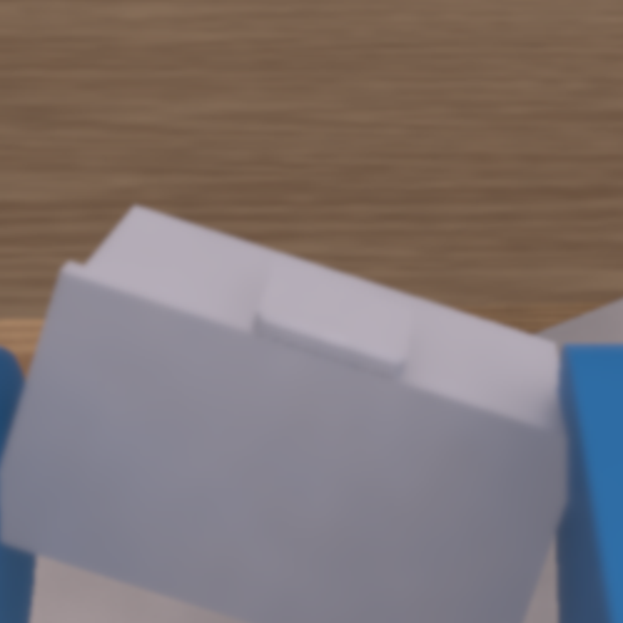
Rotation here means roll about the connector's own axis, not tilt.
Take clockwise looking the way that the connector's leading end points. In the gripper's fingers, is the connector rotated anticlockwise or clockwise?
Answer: Clockwise
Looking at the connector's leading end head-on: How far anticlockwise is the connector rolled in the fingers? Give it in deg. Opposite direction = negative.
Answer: 19
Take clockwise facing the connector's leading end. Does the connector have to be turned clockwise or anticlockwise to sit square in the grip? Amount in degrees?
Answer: Clockwise, 19°
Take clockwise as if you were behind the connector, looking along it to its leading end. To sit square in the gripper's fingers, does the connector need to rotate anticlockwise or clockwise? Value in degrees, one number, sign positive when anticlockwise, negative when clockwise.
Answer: 19
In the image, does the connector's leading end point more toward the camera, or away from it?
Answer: Away
